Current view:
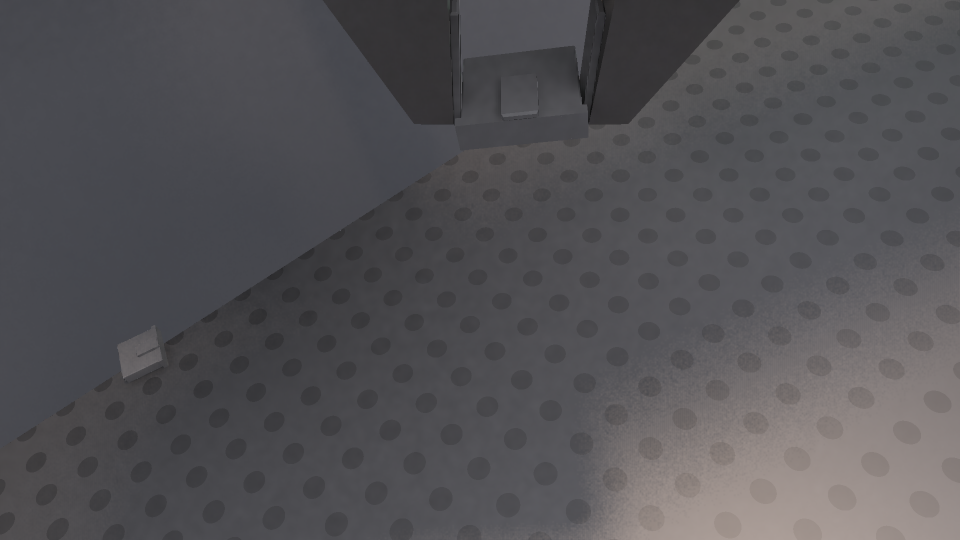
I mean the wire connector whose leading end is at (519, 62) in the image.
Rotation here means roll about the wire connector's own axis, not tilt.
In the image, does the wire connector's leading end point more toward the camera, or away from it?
away
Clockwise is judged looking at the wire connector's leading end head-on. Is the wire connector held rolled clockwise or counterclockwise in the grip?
clockwise
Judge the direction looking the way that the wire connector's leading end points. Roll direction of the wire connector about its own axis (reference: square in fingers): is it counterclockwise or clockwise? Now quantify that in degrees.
counterclockwise, 9°
